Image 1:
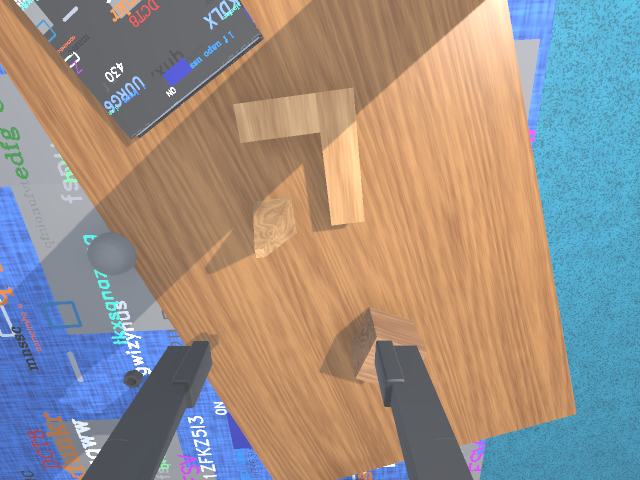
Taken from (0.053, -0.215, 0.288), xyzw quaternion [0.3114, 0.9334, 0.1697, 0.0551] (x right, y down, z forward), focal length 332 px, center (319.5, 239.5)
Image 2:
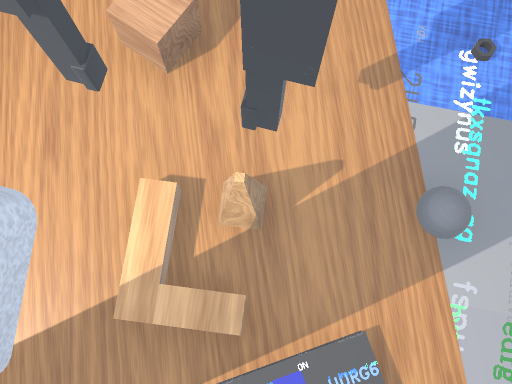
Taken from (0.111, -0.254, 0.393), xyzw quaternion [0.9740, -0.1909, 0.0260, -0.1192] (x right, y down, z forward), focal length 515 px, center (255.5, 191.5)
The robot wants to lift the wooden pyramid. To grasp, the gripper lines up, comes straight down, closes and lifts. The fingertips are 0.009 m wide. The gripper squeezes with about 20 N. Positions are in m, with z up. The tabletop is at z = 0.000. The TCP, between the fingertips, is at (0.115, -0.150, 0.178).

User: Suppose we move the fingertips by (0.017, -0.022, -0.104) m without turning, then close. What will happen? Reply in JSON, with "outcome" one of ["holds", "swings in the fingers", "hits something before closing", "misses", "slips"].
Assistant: {"outcome": "holds"}

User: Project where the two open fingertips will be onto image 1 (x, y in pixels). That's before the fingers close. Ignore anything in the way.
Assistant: (216, 242) and (312, 242)
